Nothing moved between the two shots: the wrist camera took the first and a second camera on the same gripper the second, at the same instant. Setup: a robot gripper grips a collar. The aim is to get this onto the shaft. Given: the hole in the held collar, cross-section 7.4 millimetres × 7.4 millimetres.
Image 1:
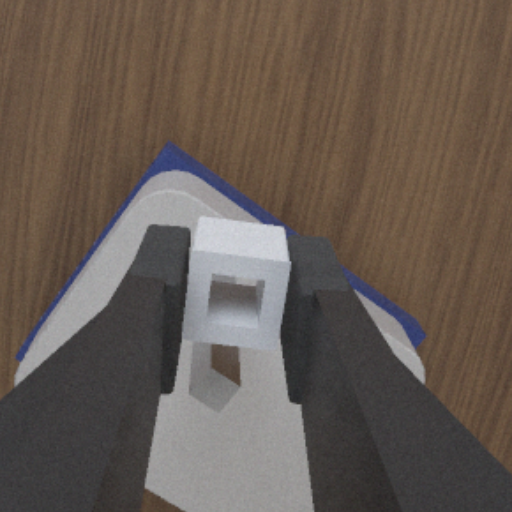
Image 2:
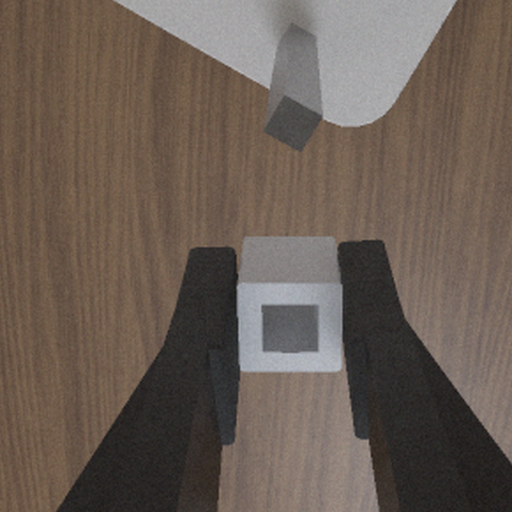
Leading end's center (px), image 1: (236, 261)
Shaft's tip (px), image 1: (214, 390)
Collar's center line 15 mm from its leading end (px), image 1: (235, 298)
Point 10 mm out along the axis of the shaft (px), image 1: (214, 418)
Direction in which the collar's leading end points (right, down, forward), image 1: [0.01, -0.25, 0.97]
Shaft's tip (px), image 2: (292, 124)
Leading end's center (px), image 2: (289, 277)
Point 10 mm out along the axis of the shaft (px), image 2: (291, 146)
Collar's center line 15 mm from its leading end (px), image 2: (290, 324)
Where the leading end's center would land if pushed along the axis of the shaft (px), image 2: (289, 272)
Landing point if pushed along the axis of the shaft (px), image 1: (235, 258)
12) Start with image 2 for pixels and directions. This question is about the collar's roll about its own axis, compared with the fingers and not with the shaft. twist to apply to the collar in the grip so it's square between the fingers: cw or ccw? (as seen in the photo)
ccw
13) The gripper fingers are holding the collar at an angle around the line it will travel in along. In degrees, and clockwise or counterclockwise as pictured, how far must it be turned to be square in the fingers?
3 degrees, counterclockwise
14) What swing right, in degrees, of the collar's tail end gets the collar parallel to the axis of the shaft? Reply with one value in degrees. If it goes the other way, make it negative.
-1
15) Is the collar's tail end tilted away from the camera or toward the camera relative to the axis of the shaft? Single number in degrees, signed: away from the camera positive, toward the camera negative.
-2
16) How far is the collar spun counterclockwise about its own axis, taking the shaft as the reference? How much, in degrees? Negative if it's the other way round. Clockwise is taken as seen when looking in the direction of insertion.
29
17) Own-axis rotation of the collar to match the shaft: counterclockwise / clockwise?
Clockwise
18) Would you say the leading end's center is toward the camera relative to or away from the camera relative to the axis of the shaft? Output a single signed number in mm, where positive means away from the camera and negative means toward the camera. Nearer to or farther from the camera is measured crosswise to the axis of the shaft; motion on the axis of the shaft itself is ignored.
24
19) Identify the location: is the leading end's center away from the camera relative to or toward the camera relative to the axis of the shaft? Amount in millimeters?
Away, 24 mm
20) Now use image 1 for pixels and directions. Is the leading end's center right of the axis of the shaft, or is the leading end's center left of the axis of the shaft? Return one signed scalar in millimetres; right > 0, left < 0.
4
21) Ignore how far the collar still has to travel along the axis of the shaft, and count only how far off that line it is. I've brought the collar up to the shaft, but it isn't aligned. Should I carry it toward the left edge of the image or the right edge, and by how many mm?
The left edge, 4 mm
